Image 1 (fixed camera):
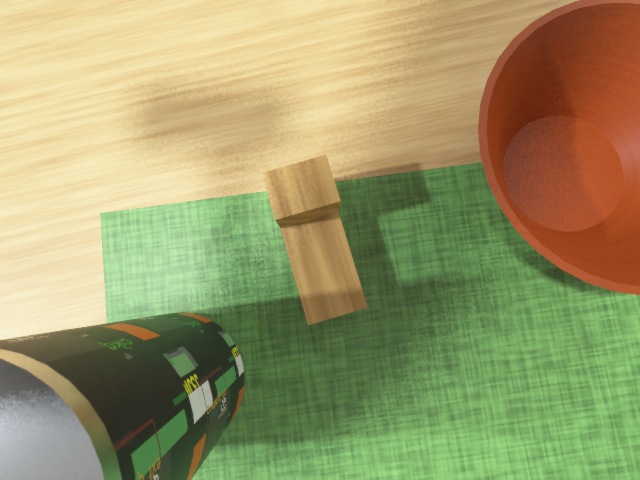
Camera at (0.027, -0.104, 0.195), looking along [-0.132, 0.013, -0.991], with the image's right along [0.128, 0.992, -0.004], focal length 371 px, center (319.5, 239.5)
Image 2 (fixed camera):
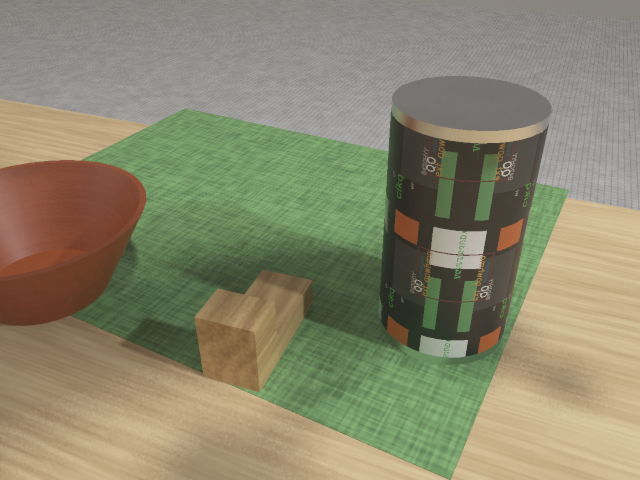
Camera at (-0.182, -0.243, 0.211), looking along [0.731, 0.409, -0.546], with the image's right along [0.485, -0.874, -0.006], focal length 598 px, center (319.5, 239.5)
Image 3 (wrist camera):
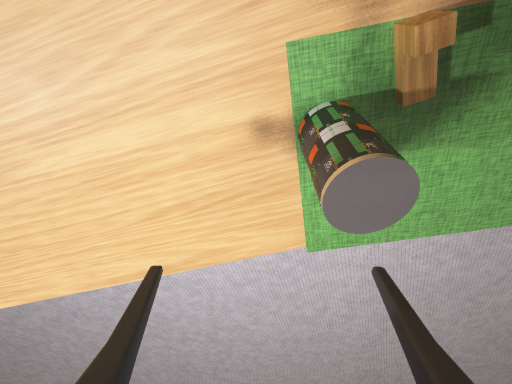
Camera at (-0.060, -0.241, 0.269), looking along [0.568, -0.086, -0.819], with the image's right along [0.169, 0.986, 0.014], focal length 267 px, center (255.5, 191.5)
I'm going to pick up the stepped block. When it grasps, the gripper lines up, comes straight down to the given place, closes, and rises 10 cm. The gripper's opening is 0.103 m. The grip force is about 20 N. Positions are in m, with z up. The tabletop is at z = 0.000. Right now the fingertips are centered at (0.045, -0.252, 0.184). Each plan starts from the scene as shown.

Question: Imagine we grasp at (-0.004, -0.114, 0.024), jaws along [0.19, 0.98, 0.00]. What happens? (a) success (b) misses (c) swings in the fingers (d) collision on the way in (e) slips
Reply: e

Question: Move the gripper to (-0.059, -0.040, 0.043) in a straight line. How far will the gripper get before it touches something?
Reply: All the way

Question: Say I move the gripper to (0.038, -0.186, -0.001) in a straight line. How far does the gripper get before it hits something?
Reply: About 0.067 m

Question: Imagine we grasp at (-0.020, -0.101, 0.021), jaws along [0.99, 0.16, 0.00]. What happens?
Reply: It's held firmly, and lifts cleanly.

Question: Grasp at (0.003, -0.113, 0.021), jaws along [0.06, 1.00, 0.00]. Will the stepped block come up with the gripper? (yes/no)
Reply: no

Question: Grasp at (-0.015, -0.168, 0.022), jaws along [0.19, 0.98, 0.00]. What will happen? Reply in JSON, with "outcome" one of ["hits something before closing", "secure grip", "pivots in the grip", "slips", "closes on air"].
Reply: {"outcome": "hits something before closing"}
